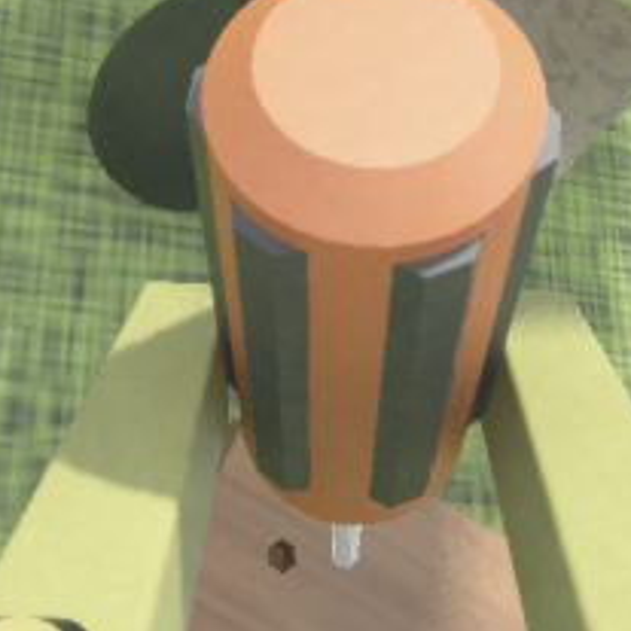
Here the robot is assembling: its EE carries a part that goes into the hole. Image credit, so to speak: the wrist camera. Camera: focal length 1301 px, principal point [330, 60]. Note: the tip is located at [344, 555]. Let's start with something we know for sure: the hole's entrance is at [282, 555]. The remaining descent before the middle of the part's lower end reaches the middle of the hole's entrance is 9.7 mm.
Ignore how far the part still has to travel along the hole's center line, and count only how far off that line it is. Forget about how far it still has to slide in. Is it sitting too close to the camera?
No
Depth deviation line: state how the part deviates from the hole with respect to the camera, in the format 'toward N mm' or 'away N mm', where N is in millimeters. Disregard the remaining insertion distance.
away 3 mm
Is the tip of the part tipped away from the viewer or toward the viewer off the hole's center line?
Away
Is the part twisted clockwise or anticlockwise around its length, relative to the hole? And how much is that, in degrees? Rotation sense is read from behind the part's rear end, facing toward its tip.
Hard to tell from this view: probably between 5 degrees clockwise and 25 degrees anticlockwise. A closer look or another angle would help.
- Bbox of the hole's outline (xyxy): [269, 539, 295, 572]
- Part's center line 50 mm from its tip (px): [355, 388]
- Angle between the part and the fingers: 47 degrees
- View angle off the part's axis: 15 degrees
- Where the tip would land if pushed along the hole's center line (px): [311, 564]
